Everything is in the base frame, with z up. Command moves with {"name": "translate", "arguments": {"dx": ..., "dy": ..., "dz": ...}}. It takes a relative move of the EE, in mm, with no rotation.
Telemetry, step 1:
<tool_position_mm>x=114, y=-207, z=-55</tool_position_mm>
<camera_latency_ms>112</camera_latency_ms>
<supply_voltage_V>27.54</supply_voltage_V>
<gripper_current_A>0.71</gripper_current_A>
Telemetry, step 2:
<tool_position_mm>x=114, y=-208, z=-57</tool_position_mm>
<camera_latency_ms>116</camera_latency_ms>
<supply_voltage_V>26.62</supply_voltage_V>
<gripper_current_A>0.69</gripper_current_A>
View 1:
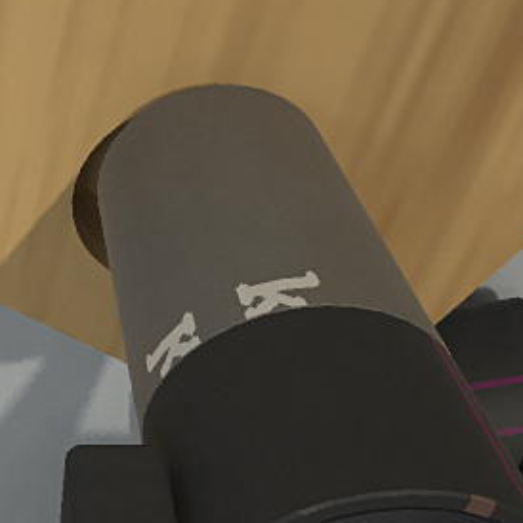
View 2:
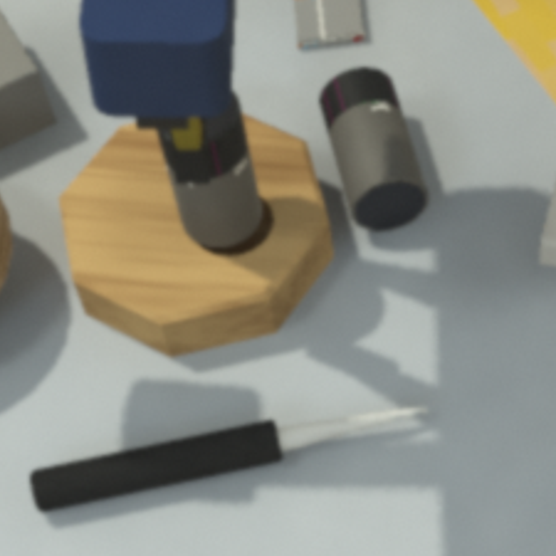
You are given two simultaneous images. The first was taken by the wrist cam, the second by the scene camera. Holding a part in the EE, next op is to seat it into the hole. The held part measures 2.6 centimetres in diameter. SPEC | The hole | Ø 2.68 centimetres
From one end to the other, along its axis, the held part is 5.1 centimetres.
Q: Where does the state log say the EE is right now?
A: x=114, y=-208, z=-57
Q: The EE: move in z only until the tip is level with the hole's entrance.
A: {"name": "translate", "arguments": {"dx": 0, "dy": 0, "dz": -1}}
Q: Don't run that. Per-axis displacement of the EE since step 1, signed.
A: x=0, y=-1, z=-2
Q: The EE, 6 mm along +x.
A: {"name": "translate", "arguments": {"dx": 6, "dy": 0, "dz": 0}}
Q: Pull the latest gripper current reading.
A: 0.69 A
